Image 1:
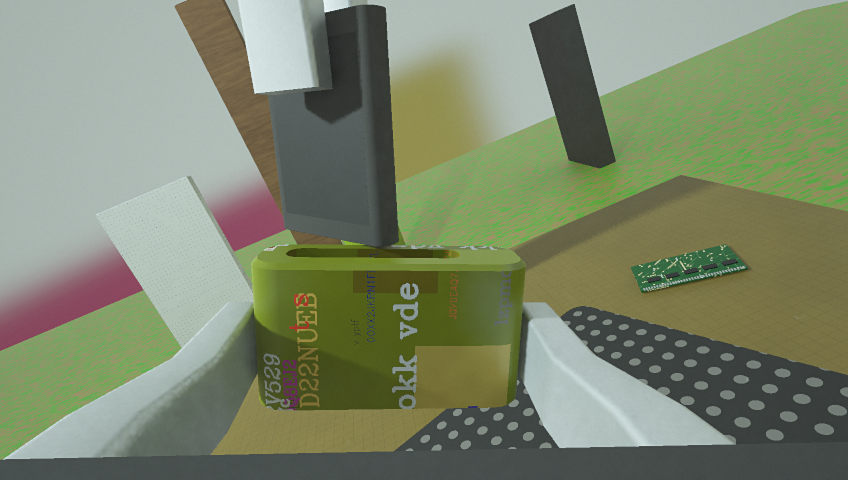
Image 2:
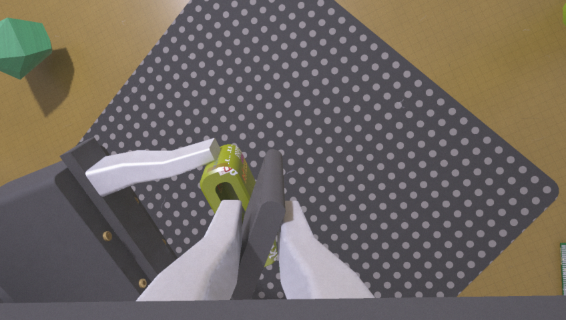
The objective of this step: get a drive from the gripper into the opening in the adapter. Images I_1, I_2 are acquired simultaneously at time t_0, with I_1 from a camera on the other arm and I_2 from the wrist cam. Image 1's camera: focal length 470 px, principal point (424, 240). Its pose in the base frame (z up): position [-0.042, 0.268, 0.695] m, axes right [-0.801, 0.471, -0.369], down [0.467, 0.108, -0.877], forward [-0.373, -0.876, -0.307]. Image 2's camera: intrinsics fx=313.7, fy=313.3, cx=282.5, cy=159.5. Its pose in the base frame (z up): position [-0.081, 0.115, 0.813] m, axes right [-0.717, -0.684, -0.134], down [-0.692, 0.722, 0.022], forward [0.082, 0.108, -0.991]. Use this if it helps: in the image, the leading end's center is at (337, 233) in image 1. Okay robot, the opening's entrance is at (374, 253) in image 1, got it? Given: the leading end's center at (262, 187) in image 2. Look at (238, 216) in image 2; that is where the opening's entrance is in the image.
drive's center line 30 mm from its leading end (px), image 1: (327, 118)
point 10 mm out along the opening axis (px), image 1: (374, 210)
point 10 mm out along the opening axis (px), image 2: (237, 228)
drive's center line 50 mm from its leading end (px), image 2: (256, 249)
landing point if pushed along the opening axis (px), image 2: (262, 186)
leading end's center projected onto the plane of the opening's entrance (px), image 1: (337, 236)
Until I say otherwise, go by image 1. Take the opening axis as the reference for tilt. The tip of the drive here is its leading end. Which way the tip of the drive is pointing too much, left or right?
It points too much to the right.
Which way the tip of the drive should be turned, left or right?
It should be turned to the left.
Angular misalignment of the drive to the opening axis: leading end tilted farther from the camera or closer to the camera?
farther
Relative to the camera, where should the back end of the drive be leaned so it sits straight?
Away from the camera
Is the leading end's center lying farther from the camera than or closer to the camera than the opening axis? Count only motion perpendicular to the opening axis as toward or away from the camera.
farther
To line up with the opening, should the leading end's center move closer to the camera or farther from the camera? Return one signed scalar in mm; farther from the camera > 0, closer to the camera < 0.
-17.9
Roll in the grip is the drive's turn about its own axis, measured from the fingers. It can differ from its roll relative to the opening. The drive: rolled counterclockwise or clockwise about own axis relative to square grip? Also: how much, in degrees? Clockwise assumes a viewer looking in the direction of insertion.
clockwise, 17.2°
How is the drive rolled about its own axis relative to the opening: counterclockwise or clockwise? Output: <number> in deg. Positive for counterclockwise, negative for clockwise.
-40.9
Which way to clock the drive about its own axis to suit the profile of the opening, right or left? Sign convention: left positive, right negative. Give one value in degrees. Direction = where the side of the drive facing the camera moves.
-40.9
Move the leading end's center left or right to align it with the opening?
right
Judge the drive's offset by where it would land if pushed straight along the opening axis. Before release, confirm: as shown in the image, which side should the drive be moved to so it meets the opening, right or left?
Right
